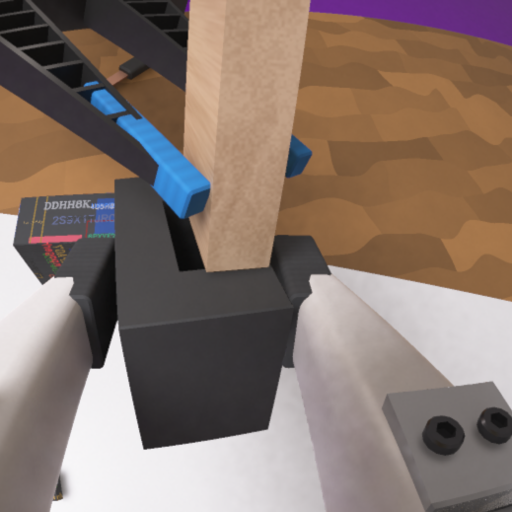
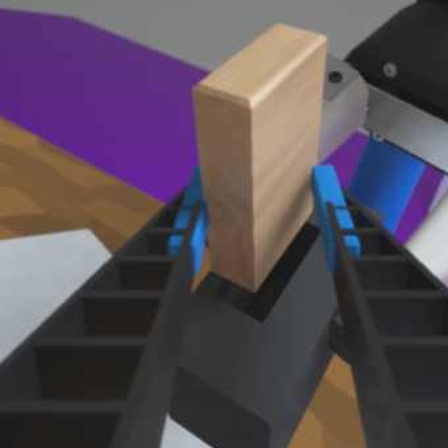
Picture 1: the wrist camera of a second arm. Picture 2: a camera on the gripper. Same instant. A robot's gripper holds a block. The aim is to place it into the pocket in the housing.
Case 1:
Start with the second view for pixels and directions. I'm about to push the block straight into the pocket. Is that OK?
Not yet. Tilt the block's back end 3° to the near side, pivoting on its tip. Shift the block 1.9 mm right and 5.3 mm to the near side. Then guide it straight in.

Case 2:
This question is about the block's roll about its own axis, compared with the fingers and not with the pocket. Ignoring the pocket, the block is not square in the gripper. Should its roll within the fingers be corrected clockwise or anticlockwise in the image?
Anticlockwise

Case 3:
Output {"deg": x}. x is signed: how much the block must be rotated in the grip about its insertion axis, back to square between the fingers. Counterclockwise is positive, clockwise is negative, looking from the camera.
{"deg": 31}

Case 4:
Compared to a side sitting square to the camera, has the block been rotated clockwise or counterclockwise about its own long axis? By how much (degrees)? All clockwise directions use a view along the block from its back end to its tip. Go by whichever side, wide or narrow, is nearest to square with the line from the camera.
clockwise, 30°
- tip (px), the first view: (220, 230)
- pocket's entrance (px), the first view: (199, 228)
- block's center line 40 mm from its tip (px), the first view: (235, 56)
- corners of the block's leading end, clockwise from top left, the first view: (186, 201), (227, 199), (262, 268), (210, 272)
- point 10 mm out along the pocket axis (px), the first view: (199, 190)
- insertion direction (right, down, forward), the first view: [-0.02, 0.79, 0.61]
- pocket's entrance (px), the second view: (271, 260)
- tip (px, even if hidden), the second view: (264, 241)
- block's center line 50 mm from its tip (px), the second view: (265, 84)
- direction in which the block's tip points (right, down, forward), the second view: [0.00, 0.78, 0.62]
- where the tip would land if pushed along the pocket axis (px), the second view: (264, 243)
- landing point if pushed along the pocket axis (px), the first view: (220, 234)

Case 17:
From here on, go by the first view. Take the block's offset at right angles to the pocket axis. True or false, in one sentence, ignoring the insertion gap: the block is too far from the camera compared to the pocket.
False, it is not too far from the camera.

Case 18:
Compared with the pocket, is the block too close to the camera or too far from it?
Too close

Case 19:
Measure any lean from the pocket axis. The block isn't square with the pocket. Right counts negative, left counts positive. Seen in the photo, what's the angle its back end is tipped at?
-3°

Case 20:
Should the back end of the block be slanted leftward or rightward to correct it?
It should be slanted leftward.
